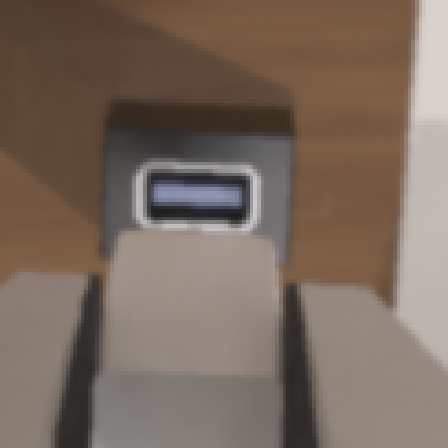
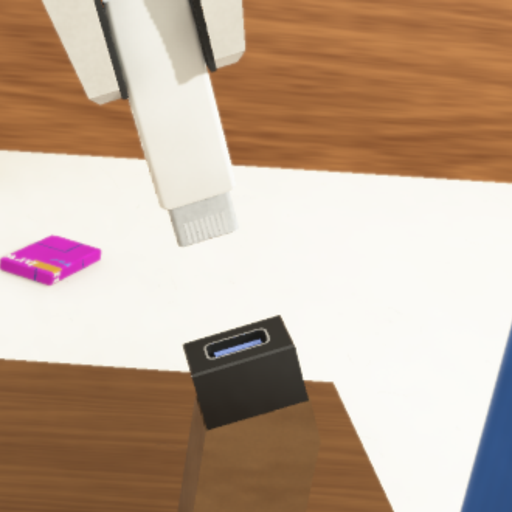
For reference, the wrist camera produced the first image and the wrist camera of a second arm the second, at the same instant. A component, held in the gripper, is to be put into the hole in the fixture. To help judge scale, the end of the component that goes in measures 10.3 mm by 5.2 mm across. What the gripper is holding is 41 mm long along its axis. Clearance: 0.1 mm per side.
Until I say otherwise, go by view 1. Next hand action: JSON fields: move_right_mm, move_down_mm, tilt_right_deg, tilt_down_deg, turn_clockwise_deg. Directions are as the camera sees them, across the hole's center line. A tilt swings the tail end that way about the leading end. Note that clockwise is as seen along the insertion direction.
{"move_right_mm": 0.0, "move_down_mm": 0.0, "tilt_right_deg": 0, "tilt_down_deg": 0, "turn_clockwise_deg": 0}
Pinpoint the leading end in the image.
[195, 257]
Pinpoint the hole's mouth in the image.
[197, 197]
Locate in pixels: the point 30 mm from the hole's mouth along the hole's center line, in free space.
[193, 290]
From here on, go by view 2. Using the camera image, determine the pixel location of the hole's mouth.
[236, 343]
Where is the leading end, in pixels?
[207, 234]
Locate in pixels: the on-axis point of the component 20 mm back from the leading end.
[176, 118]
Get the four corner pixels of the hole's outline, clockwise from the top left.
[205, 345], [263, 328], [269, 341], [209, 359]
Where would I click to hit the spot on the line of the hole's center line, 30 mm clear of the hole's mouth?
[193, 182]
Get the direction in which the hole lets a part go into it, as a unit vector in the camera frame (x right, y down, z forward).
[0.27, 0.82, 0.51]
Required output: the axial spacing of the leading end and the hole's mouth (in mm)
20.8
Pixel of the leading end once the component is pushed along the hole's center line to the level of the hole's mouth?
[236, 343]
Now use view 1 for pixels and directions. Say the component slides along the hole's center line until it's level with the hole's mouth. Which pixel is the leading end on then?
[197, 196]
